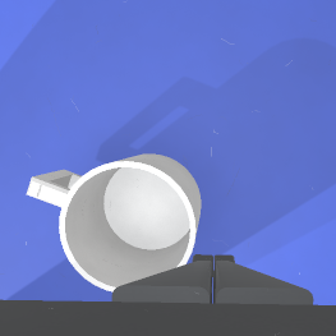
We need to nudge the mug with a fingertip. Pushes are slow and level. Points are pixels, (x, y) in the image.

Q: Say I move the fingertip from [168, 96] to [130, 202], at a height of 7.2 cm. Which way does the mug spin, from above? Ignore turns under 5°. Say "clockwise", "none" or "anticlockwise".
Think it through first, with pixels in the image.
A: In the image, it goes mostly down.
The center of mass is at [135, 210]. Projected to the push's height, it's at [123, 221].
The push's line passes through the center of mass.
Pushing down, through the center of mass, slides it with almost no turn.
Answer: none
